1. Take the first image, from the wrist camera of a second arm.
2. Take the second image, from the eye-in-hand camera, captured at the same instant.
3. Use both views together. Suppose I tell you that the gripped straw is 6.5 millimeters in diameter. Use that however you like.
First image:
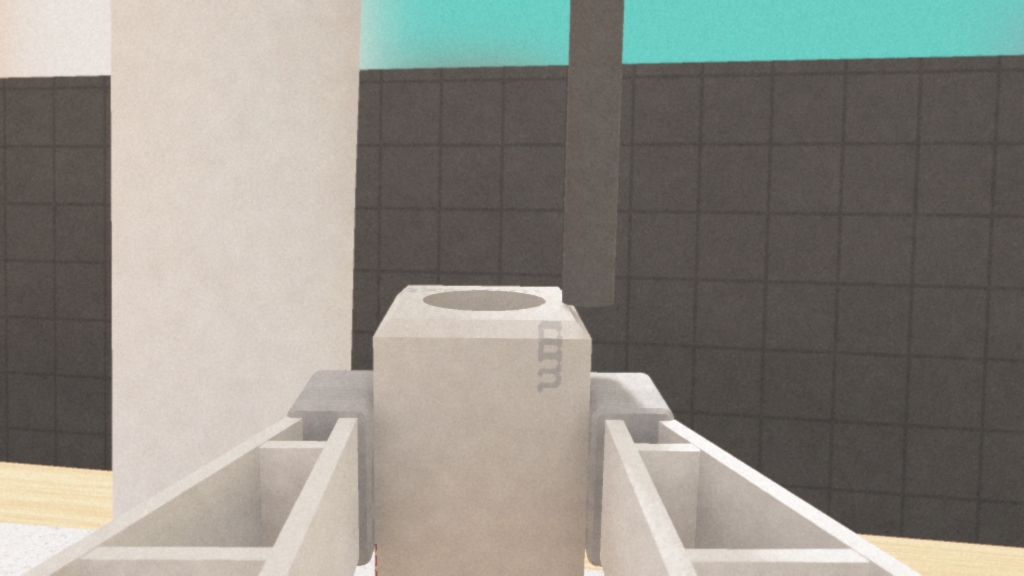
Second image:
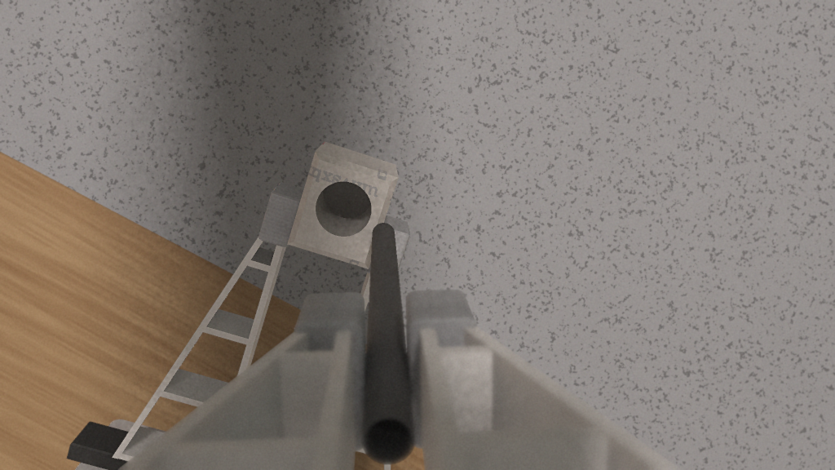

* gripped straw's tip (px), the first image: [587, 302]
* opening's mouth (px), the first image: [484, 299]
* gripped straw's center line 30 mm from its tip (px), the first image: [595, 56]
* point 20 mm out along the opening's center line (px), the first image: [486, 142]
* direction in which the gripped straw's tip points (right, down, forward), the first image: [-0.02, 0.99, 0.16]
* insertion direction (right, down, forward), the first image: [-0.02, 0.99, 0.16]
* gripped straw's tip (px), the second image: [383, 233]
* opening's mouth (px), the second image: [343, 209]
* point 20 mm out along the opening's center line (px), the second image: [339, 221]
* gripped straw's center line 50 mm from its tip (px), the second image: [384, 278]
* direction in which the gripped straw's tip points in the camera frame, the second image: [-0.05, -0.20, 0.98]
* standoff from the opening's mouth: 0.4 mm
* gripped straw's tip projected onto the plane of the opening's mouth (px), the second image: [383, 233]
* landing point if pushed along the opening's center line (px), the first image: [587, 305]
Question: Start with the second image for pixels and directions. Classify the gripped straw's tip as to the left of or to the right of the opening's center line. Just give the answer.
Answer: right
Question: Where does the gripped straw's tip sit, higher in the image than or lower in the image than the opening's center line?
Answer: lower
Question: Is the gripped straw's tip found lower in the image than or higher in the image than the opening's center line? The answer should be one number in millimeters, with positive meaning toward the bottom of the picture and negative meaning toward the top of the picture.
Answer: 7.2
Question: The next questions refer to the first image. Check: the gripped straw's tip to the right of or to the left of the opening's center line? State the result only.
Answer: right
